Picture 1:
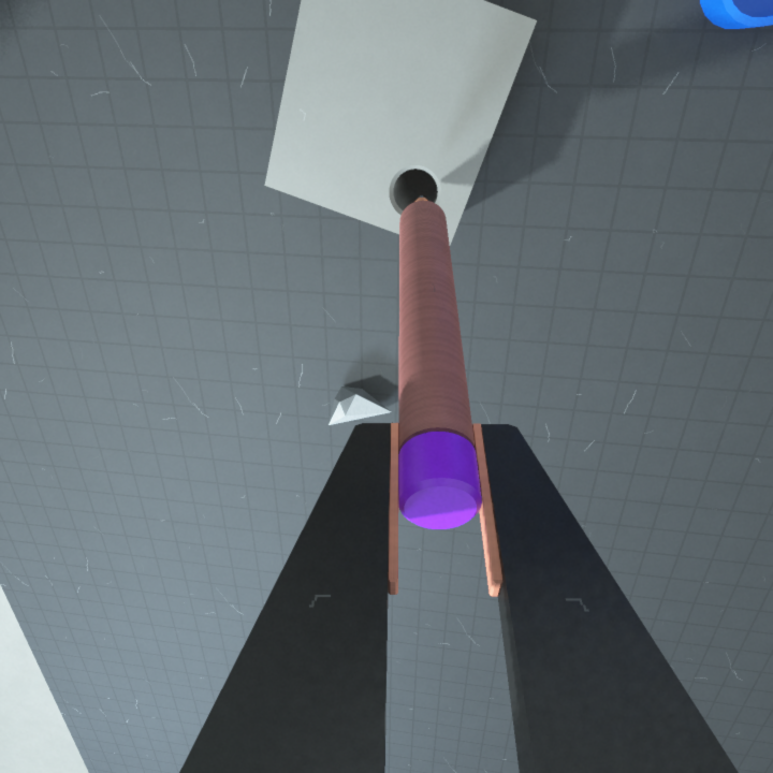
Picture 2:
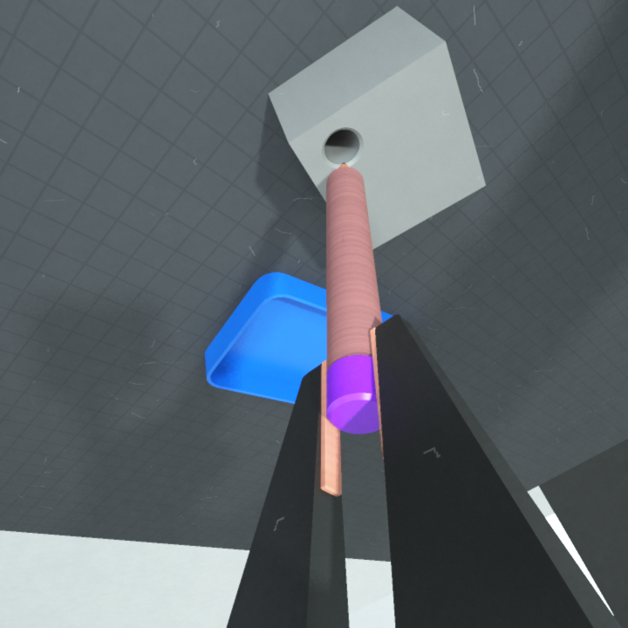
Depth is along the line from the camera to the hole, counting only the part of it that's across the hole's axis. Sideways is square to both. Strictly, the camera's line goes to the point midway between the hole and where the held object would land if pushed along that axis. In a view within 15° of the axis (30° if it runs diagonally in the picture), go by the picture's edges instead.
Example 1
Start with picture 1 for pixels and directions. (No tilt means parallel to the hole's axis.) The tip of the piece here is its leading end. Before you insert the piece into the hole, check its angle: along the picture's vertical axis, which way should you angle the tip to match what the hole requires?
Down
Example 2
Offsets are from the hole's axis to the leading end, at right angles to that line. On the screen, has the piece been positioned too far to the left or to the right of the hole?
It has been positioned too far to the right.
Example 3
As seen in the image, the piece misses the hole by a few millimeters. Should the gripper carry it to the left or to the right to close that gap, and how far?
To the left, 3 mm
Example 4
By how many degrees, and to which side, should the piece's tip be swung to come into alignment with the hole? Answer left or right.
7 degrees, right
